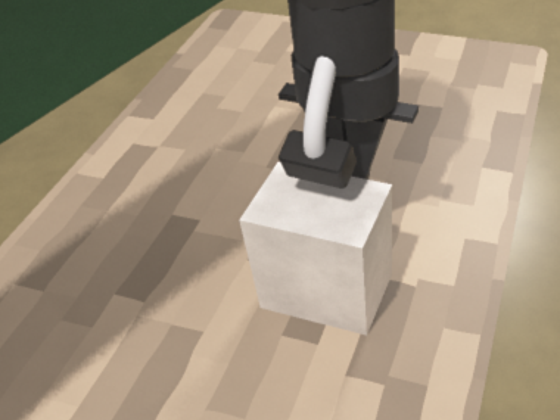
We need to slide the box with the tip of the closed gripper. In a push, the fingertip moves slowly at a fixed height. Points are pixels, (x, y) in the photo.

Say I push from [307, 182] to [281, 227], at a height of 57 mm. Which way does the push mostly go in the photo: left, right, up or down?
down

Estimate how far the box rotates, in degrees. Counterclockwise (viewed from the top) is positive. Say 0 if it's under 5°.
24
